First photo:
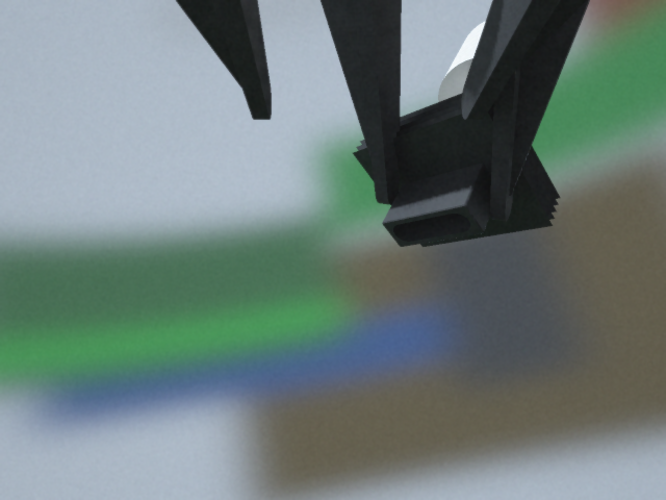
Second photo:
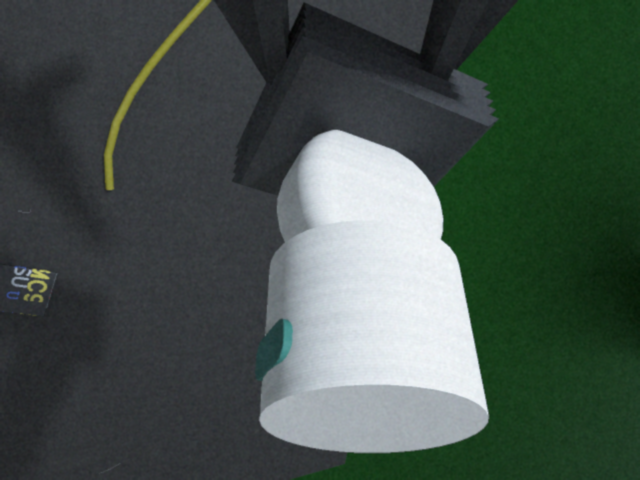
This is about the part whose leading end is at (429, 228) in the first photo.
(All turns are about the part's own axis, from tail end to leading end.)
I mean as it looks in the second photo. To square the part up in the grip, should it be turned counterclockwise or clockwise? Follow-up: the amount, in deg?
counterclockwise, 25°
